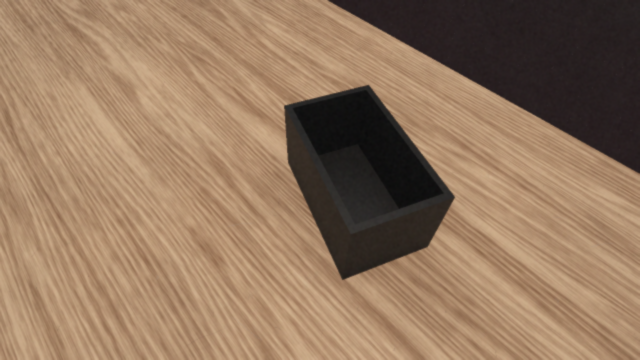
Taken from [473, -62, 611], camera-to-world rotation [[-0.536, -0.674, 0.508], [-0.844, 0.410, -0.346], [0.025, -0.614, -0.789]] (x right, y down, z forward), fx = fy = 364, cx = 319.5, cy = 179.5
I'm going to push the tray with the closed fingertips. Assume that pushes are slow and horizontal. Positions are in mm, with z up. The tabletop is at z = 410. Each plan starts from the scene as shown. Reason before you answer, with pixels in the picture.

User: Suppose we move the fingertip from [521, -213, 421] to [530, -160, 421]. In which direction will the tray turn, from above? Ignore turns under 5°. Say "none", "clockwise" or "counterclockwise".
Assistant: Center of mass: [355, 181]
Path: [476, 215] to [401, 243]
Looking along the push, its line passes 44 mm left of the center of mass.
Pushing on the left turns it clockwise.
Answer: clockwise

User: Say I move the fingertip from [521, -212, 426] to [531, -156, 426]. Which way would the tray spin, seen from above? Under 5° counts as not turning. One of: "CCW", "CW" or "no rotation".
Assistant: Center of mass: [355, 181]
Path: [477, 211] to [396, 242]
Looking along the push, its line passes 44 mm left of the center of mass.
Pushing on the left turns it clockwise.
Answer: CW

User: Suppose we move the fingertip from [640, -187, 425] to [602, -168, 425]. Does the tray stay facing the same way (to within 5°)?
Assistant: Center of mass: [355, 181]
Path: [335, 114] to [343, 156]
Looking along the push, its line passes 3 mm right of the center of mass.
That leaves almost no lever to turn it.
Answer: Yes.

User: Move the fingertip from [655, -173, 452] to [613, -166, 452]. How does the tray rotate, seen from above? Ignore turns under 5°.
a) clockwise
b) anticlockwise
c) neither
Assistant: Center of mass: [355, 181]
Path: [309, 79] to [333, 118]
The line of the push goes through the center of mass.
That leaves almost no lever to turn it.
Answer: c
